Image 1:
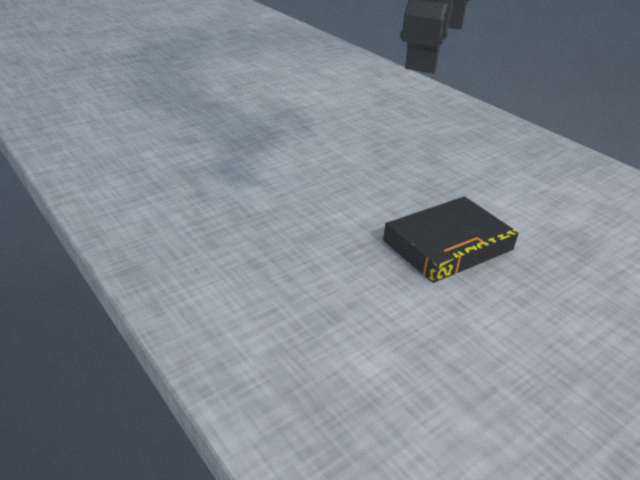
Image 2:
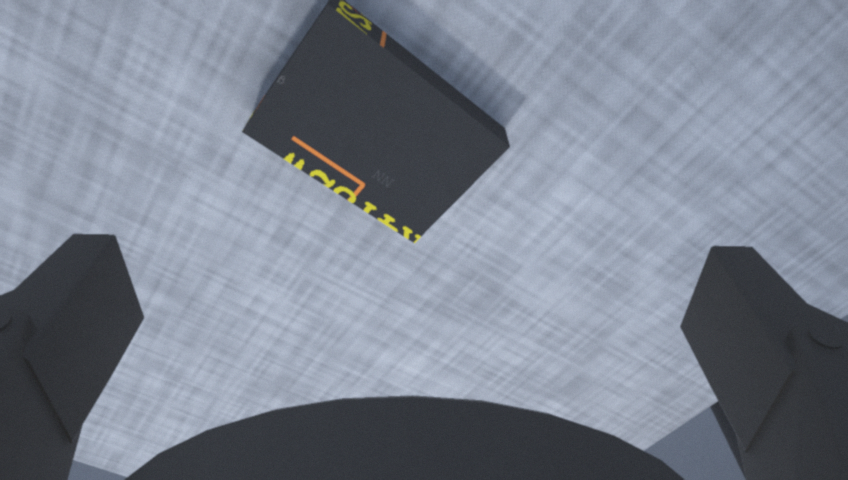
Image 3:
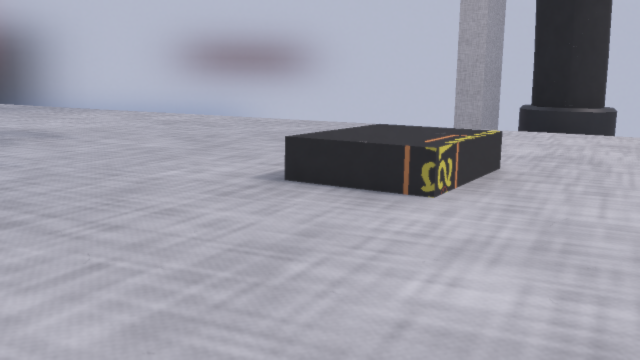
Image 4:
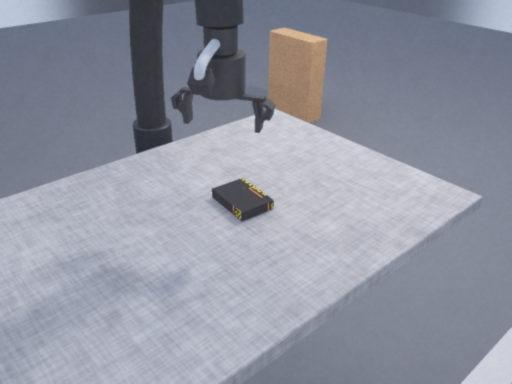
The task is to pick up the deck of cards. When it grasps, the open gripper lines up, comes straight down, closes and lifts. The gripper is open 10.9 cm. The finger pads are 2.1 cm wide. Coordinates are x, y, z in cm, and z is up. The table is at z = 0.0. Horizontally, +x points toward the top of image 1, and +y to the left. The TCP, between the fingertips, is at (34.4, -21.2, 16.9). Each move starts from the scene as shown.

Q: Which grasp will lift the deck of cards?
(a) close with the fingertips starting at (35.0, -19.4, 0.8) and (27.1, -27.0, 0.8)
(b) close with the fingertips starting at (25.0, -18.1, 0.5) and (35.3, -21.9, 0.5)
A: (a)

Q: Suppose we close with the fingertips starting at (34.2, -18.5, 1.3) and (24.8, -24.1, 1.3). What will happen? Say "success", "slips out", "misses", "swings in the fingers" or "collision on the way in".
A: success

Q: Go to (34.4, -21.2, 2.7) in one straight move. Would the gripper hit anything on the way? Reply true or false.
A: false

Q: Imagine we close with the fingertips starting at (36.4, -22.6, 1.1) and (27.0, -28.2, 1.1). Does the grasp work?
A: Yes.

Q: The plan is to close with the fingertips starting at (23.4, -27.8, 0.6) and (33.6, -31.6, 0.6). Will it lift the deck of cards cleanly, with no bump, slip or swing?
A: No.

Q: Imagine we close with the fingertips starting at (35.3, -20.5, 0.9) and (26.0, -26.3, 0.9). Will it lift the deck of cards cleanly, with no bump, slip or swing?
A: Yes.
